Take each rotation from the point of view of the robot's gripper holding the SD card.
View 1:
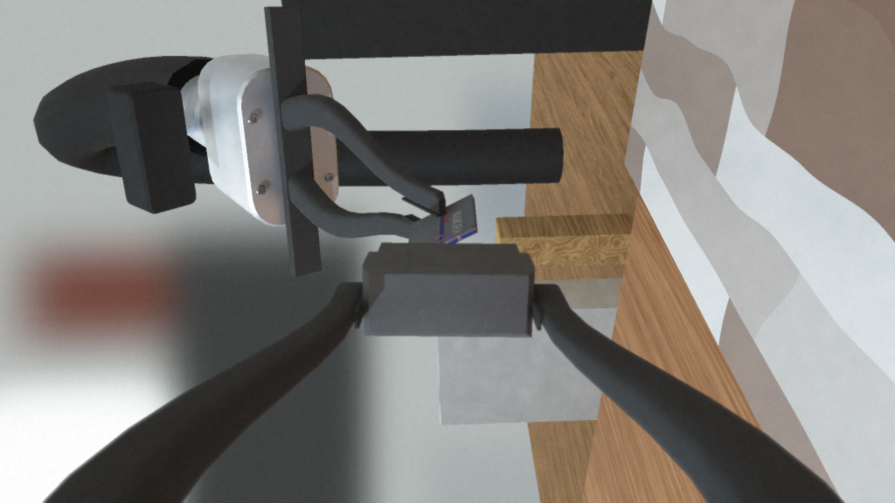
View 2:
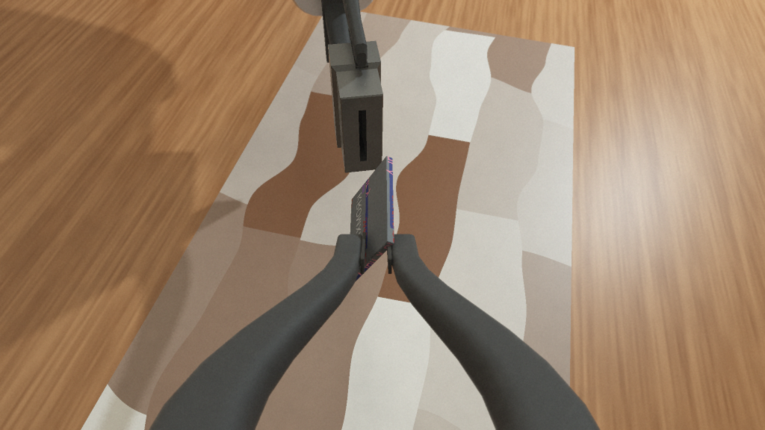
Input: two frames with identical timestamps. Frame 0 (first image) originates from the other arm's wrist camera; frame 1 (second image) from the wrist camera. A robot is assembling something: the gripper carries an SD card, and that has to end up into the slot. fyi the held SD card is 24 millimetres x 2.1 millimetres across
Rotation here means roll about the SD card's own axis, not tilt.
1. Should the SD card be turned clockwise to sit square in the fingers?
no
